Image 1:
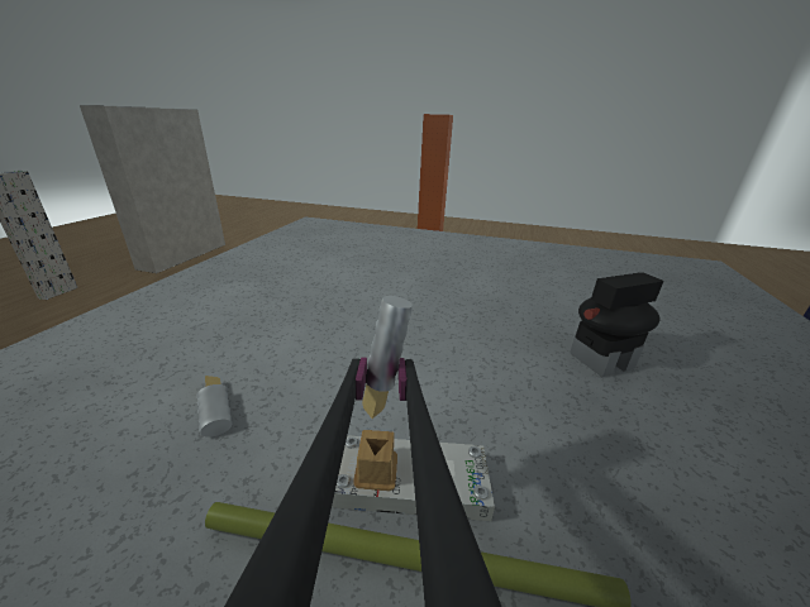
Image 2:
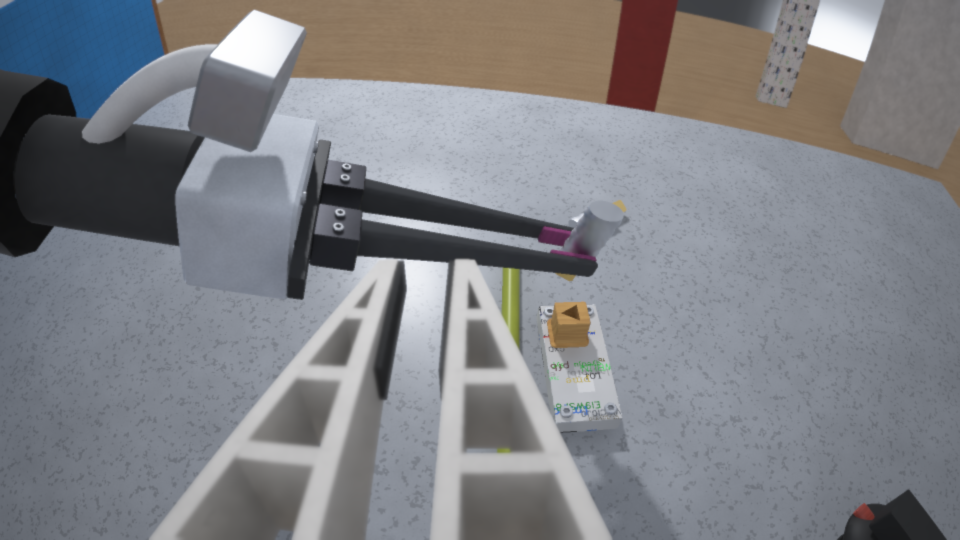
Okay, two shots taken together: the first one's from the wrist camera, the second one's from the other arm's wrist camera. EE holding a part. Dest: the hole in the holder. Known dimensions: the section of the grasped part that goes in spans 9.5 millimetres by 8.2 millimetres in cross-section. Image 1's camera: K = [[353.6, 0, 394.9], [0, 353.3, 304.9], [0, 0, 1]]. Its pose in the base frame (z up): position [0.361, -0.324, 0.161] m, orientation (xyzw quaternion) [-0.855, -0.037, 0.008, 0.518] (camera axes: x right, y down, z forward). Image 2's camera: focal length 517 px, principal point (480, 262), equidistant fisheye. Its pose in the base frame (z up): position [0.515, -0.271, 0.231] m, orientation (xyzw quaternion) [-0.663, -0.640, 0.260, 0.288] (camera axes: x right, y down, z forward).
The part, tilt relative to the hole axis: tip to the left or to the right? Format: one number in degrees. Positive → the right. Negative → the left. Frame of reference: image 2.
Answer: -15.8
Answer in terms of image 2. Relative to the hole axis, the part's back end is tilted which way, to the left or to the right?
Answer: right
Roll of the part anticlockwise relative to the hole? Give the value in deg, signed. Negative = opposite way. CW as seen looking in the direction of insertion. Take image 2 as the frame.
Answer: +4.4
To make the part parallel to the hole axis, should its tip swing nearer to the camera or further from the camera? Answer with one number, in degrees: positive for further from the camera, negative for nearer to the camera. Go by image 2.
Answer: -5.4
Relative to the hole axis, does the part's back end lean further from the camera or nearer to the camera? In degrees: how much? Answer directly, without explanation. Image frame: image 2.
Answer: 5.4 degrees nearer
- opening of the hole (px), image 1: (376, 444)
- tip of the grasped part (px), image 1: (372, 413)
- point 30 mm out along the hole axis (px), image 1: (376, 394)
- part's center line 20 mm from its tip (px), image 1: (382, 368)
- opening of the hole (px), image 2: (572, 312)
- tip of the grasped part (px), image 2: (563, 274)
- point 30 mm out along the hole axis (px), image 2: (582, 272)
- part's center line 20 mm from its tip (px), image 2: (580, 250)
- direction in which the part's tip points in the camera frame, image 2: [-0.26, 0.57, 0.78]
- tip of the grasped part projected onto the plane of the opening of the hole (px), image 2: (555, 312)
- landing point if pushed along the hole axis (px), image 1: (372, 460)
